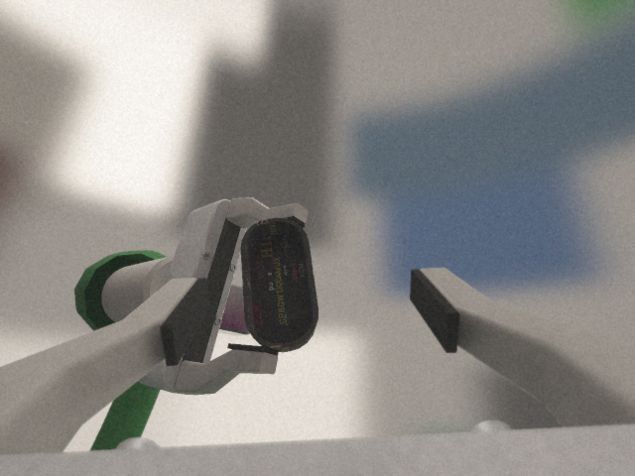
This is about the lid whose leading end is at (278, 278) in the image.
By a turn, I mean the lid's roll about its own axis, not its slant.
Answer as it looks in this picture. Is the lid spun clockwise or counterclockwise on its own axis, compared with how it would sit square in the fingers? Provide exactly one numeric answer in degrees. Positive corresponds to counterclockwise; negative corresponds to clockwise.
18
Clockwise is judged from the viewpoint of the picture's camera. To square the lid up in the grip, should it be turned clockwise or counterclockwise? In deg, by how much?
18° clockwise
